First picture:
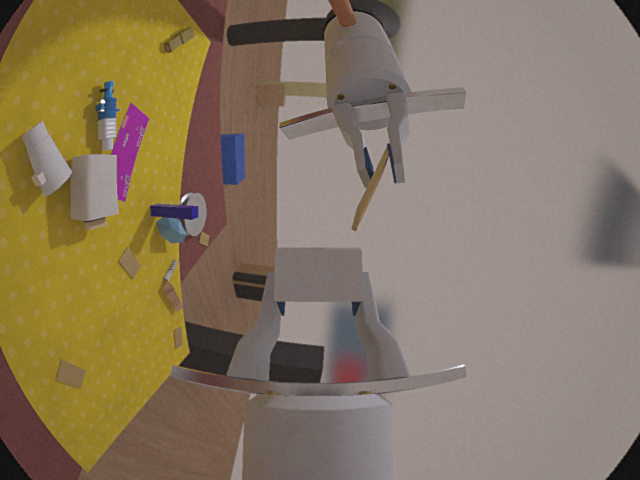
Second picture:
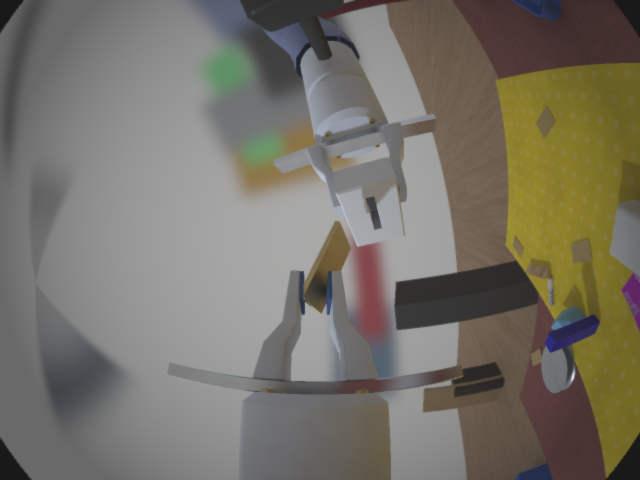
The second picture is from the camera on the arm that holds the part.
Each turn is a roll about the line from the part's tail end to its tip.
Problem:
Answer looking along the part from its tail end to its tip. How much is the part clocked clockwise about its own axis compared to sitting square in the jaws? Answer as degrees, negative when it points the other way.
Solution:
-21

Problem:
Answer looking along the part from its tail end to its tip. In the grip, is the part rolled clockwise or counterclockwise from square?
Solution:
counterclockwise
